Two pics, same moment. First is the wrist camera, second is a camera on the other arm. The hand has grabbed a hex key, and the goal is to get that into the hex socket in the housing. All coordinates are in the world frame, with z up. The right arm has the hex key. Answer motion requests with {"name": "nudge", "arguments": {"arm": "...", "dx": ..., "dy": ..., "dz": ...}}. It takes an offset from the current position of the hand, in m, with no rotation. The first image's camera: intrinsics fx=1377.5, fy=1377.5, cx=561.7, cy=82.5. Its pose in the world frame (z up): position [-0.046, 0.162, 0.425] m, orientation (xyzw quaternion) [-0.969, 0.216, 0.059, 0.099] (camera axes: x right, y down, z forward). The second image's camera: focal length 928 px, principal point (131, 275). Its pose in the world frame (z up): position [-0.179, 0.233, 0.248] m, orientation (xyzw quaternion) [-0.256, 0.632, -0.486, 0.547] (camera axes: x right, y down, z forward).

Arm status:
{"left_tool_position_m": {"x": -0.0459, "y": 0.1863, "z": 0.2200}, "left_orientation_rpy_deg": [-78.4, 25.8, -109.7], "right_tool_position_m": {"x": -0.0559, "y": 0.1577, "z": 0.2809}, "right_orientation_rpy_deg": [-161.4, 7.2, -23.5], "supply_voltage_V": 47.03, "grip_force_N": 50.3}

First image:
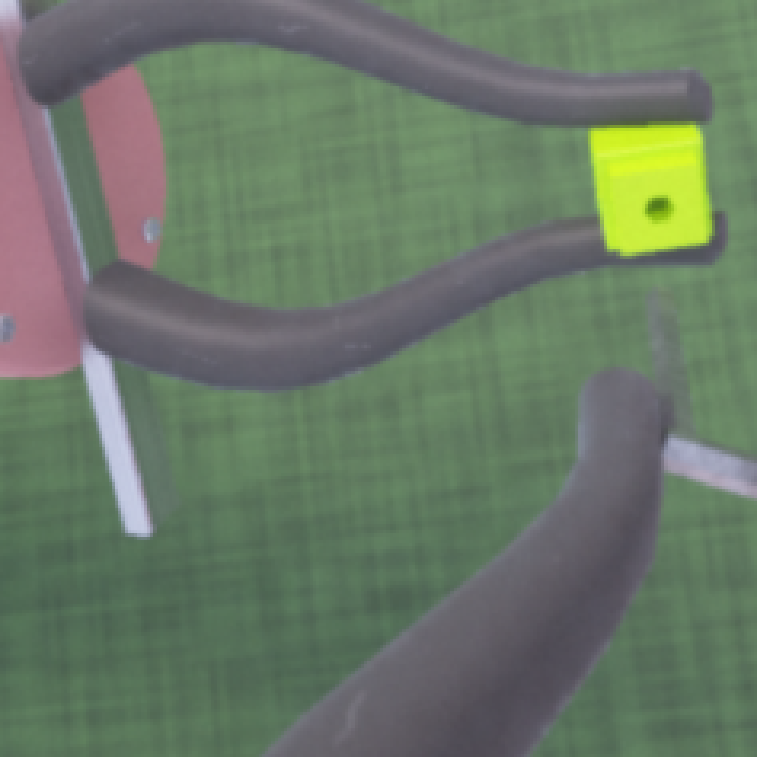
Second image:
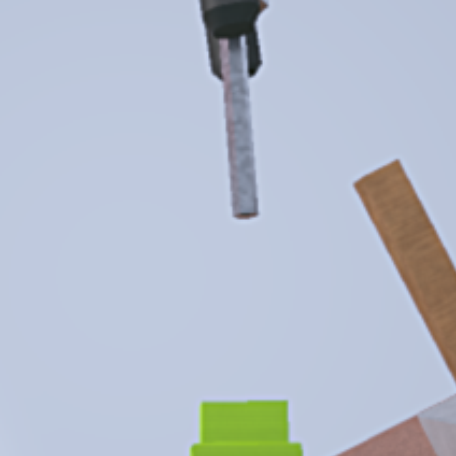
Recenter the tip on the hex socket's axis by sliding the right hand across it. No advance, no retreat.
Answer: {"name": "nudge", "arguments": {"arm": "right", "dx": 0.0034, "dy": 0.0002, "dz": 0.0001}}
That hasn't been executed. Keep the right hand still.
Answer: {"name": "nudge", "arguments": {"arm": "right", "dx": 0.0000, "dy": 0.0000, "dz": 0.0000}}
